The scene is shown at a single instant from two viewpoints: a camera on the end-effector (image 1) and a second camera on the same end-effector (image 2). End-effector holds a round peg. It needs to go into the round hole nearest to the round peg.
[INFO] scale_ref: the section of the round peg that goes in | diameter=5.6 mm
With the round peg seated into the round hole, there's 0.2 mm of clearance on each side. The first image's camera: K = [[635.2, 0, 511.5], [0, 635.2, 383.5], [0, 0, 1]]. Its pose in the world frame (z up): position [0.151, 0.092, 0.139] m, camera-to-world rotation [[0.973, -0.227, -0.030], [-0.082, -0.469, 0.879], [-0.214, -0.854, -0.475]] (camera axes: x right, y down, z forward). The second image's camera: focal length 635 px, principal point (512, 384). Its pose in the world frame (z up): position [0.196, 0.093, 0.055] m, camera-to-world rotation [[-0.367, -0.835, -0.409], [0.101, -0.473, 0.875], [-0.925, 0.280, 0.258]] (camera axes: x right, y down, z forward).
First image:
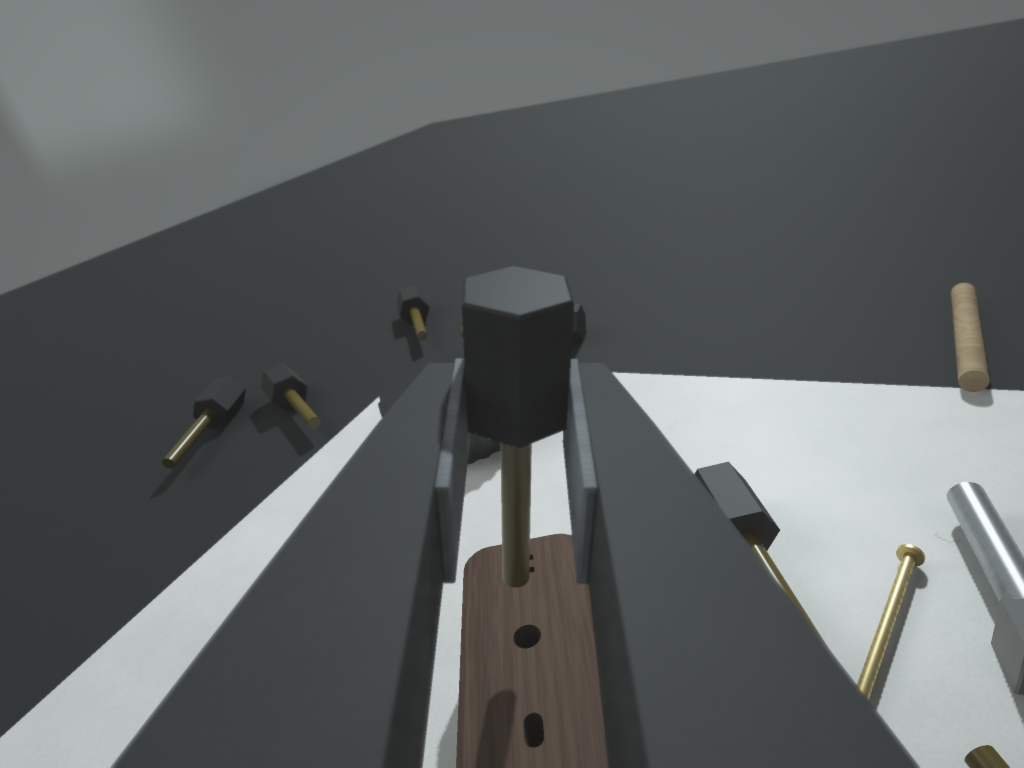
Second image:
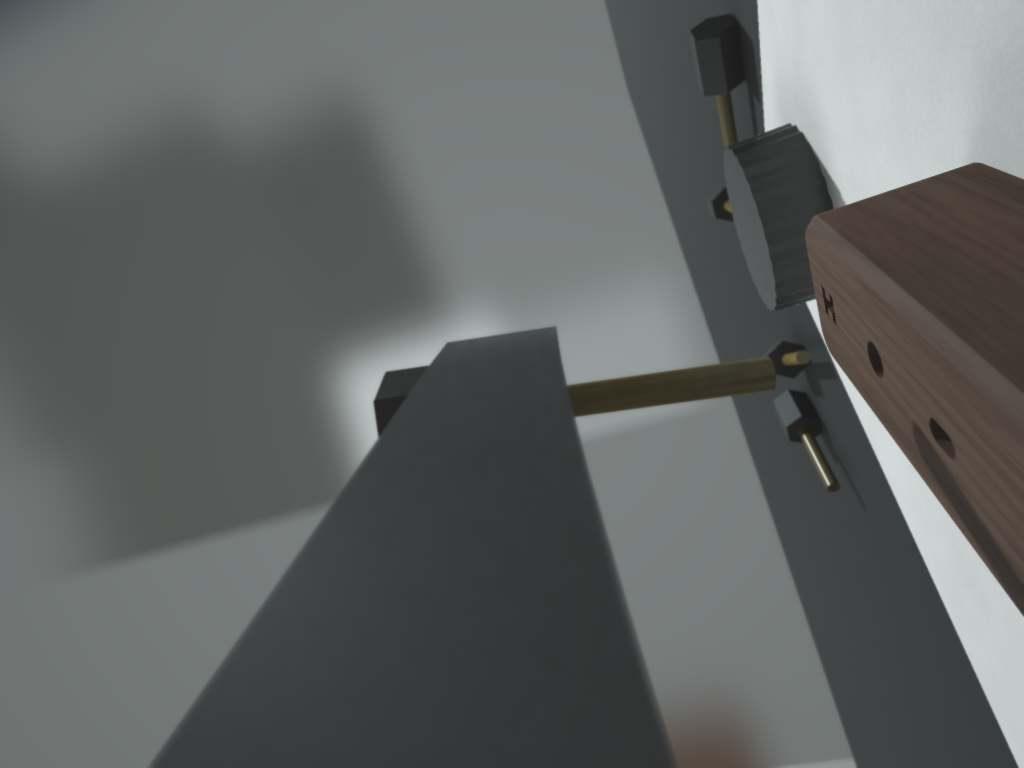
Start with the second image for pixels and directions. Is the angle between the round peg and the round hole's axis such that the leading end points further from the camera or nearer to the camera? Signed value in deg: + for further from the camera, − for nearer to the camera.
10
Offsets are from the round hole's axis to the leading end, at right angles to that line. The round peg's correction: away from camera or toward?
Toward the camera.
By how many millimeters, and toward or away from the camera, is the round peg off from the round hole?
1.8 mm away from the camera.
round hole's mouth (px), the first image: (527, 636)
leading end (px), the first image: (515, 576)
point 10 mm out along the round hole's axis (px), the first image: (517, 604)
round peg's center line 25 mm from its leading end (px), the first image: (516, 485)
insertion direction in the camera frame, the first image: [0.21, 0.85, 0.48]
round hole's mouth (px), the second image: (875, 359)
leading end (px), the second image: (770, 373)
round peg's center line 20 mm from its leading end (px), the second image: (647, 390)
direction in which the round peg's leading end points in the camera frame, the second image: [0.99, -0.14, -0.10]
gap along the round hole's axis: 14.9 mm
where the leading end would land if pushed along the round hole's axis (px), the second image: (867, 346)
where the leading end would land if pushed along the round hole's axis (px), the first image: (530, 625)
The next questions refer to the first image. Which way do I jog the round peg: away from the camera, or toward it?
toward
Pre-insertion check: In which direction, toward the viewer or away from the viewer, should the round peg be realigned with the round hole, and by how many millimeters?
Toward the viewer, 2.5 mm
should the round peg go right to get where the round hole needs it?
no
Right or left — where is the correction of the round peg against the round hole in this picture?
Left
